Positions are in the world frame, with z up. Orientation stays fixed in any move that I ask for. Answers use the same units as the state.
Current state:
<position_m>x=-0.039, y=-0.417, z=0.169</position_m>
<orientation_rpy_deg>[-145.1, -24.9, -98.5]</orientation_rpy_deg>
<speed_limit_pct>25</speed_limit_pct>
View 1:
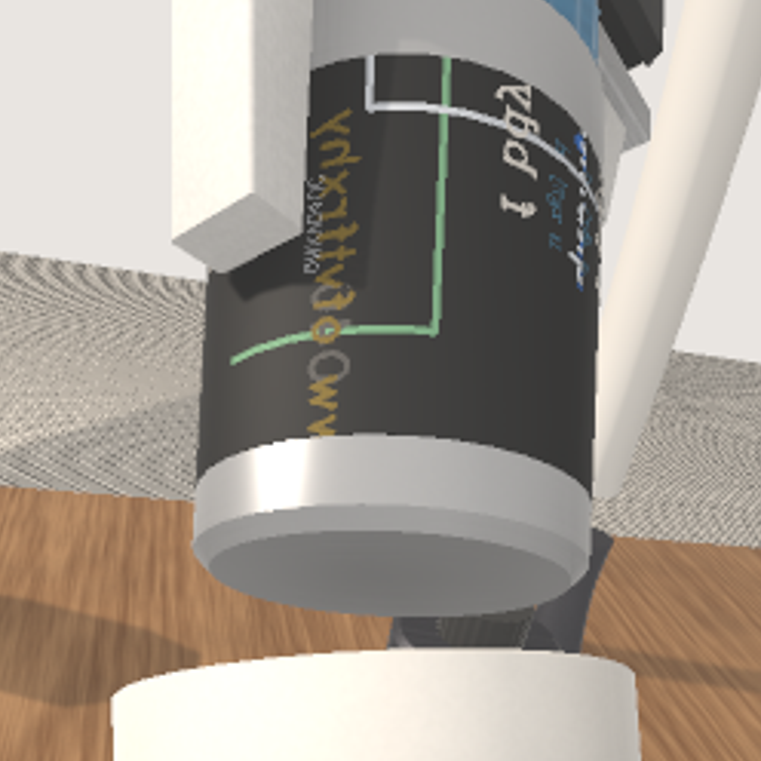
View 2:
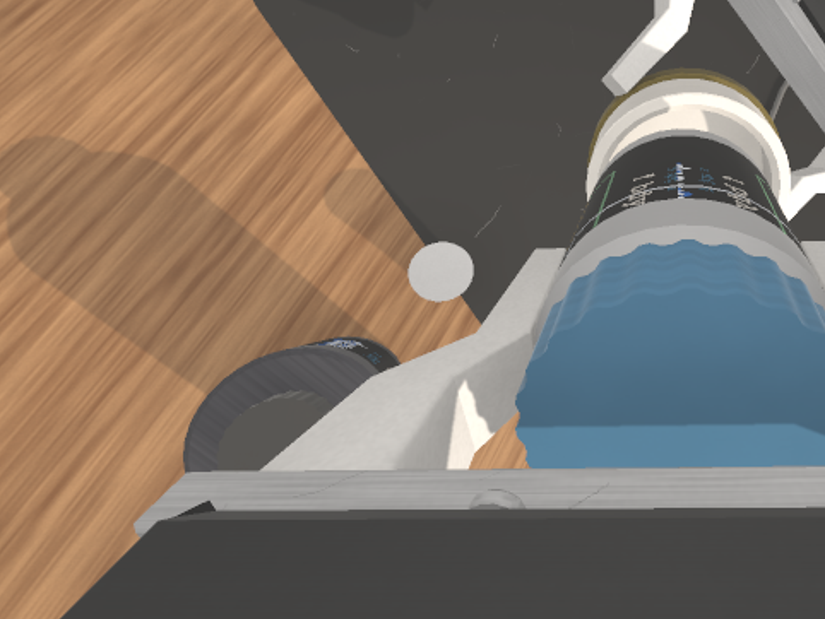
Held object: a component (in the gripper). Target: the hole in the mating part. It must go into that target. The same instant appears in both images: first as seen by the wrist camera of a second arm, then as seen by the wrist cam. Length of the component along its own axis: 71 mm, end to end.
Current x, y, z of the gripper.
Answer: x=-0.039, y=-0.417, z=0.169
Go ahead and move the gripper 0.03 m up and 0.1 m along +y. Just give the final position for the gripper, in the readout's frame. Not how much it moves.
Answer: x=-0.039, y=-0.317, z=0.199
